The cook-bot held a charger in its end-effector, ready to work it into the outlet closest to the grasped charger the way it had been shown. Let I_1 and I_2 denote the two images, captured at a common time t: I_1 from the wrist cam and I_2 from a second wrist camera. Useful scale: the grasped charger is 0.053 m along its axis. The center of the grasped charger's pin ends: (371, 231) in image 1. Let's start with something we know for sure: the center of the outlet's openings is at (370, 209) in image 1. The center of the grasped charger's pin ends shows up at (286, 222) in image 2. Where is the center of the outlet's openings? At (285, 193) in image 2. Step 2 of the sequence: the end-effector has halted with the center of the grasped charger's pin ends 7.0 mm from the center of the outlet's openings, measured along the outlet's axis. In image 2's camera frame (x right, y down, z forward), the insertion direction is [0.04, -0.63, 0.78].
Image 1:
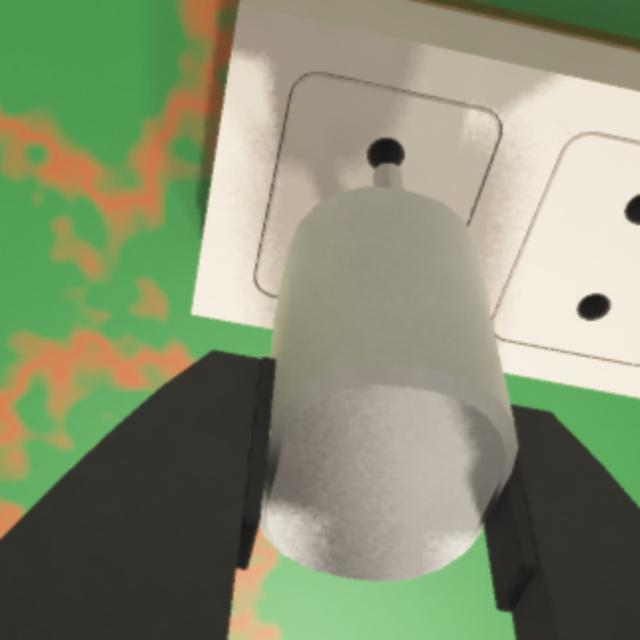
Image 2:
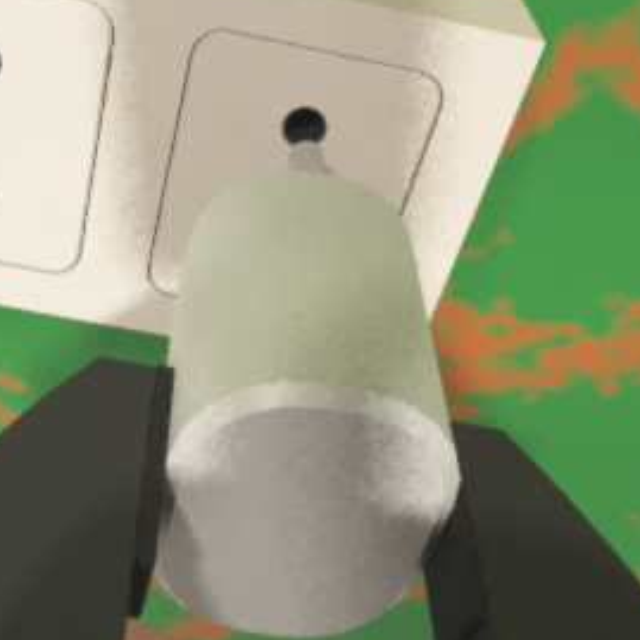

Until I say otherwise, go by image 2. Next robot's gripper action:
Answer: It's lined up and straight, so guide it straight in.
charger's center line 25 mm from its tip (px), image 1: (375, 330)
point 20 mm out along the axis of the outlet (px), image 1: (372, 280)
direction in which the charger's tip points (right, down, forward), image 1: [0.04, -0.63, 0.78]
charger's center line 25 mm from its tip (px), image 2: (290, 340)
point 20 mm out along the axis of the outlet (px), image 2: (288, 277)
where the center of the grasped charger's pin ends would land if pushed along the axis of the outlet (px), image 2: (285, 194)
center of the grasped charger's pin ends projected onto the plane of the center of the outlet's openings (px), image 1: (370, 208)
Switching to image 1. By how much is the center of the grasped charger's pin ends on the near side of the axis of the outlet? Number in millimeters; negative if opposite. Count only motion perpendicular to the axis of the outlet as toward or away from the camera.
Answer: 0
